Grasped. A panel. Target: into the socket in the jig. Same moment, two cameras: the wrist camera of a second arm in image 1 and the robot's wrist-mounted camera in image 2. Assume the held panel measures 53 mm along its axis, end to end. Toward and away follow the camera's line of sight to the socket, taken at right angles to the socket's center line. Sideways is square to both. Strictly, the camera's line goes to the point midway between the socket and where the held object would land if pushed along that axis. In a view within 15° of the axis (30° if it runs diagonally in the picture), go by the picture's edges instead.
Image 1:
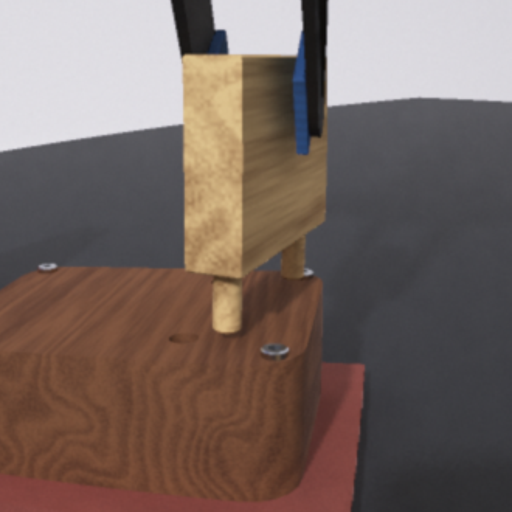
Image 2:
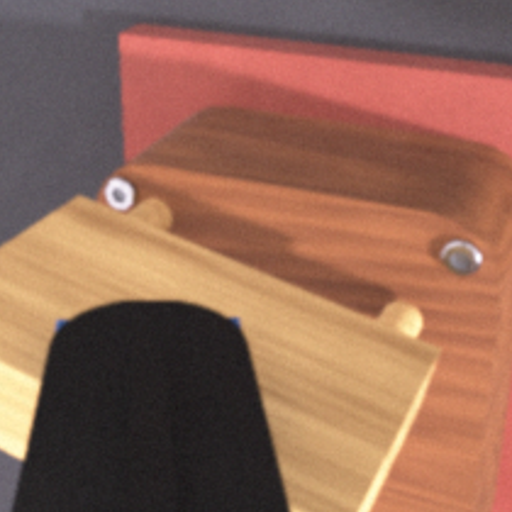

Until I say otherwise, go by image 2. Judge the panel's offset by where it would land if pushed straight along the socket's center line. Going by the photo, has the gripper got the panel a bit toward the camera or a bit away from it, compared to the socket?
A bit toward the camera, 11.5 mm.
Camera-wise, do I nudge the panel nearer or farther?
farther
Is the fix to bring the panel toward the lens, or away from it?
Away from the lens, 11.5 mm.
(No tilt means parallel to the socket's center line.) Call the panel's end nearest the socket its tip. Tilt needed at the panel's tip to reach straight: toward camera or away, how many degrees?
Toward, 2°
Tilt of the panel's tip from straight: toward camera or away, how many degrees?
Away, 2°
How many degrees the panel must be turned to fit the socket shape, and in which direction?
12° counterclockwise
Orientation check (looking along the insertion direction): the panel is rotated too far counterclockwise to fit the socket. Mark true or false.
False
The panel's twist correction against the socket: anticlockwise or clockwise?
The twist correction is anticlockwise.
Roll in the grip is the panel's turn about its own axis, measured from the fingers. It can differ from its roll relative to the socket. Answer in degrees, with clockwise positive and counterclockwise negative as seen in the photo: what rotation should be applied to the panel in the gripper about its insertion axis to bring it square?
-12°
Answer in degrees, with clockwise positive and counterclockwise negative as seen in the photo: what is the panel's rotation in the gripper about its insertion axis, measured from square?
+12°
